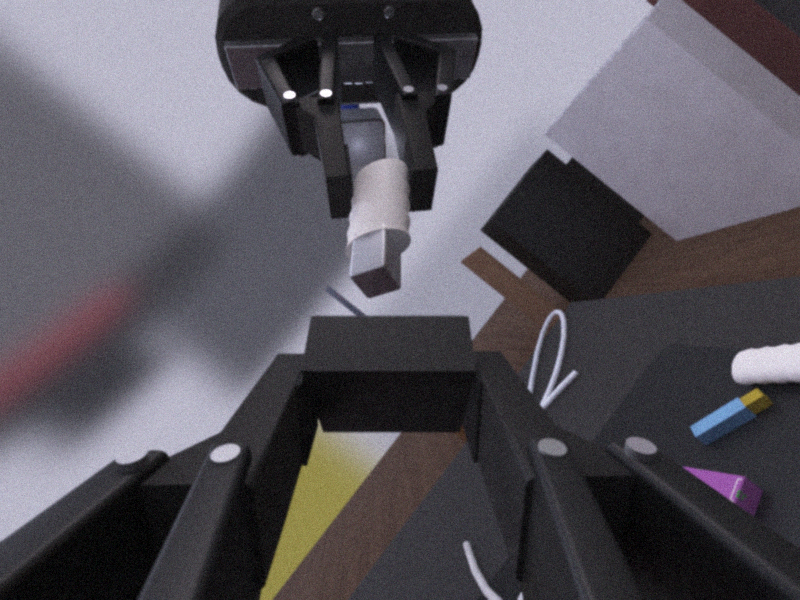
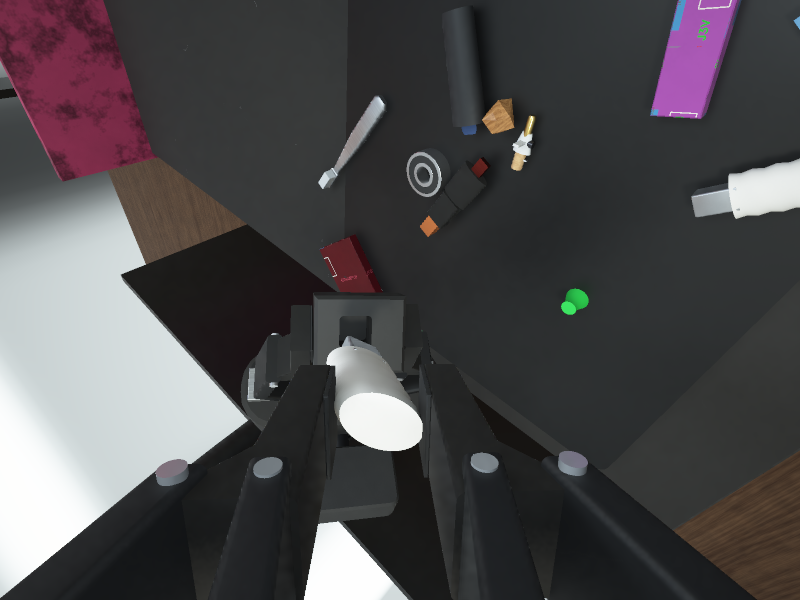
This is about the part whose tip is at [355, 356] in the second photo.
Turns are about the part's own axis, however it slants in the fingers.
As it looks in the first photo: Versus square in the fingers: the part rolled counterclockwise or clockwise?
Counterclockwise

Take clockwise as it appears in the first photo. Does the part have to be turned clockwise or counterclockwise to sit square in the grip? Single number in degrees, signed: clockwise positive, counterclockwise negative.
+26.8

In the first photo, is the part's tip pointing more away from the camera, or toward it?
Toward

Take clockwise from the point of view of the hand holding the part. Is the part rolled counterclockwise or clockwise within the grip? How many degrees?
Clockwise, 26.8 deg
